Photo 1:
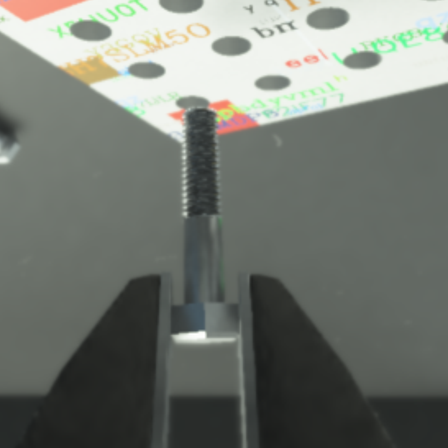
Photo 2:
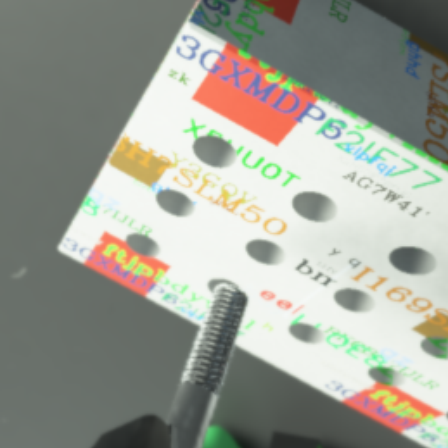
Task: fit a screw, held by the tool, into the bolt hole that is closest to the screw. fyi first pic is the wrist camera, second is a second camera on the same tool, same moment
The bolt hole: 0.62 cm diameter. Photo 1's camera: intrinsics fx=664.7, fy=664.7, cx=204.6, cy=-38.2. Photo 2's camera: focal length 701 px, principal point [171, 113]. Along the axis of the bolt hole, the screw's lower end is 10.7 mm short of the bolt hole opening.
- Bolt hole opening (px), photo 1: [231, 46]
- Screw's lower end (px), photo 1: [199, 112]
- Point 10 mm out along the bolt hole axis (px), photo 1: [233, 109]
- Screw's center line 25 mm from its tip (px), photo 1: [205, 318]
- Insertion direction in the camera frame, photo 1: [0.00, -0.80, 0.60]
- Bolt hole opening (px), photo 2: [265, 252]
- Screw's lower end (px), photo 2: [232, 293]
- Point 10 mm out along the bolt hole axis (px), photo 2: [248, 310]
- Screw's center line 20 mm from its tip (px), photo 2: [181, 441]
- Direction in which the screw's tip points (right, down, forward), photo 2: [0.35, -0.69, 0.63]
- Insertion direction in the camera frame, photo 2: [0.32, -0.66, 0.68]
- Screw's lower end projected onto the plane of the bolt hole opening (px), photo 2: [251, 231]
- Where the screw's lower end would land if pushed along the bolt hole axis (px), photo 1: [200, 44]

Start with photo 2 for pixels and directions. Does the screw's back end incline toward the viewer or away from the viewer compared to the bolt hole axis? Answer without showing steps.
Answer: Away

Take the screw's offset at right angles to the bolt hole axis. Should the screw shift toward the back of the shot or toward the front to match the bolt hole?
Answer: Toward the back

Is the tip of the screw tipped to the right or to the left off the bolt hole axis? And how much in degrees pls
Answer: Right, 1°

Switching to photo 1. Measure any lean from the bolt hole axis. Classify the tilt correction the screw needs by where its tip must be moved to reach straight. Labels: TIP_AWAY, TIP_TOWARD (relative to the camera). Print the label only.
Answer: TIP_AWAY

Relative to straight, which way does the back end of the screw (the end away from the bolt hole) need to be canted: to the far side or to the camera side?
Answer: Camera side
